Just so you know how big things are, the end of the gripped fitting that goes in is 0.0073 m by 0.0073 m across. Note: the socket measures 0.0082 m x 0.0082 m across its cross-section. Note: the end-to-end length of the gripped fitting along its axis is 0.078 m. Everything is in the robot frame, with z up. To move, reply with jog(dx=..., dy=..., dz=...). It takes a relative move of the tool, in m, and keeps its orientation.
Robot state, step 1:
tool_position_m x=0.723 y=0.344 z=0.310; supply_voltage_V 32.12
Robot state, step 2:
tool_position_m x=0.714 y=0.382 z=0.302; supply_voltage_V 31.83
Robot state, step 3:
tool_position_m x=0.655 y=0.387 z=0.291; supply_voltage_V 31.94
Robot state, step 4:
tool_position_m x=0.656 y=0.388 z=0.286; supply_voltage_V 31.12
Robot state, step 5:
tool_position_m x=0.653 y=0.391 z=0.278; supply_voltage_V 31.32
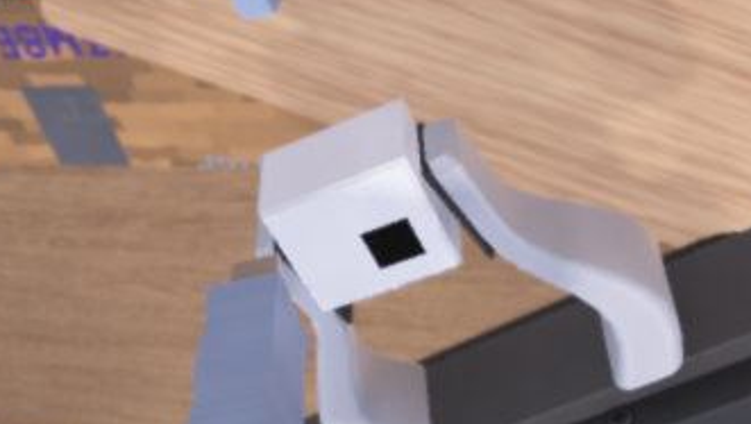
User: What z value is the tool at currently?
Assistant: 0.278

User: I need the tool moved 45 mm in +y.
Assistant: jog(dx=0.000, dy=0.045, dz=0.000)

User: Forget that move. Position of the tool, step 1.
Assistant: x=0.723 y=0.344 z=0.310
